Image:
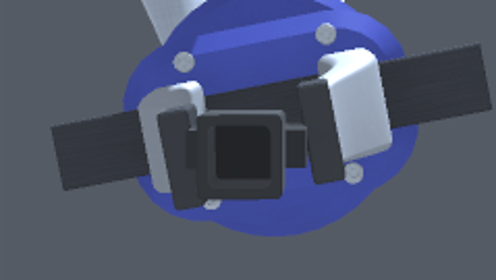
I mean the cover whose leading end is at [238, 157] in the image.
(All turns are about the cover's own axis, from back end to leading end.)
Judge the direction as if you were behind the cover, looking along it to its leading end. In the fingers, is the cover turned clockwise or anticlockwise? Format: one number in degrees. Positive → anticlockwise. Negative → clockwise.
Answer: 10.4
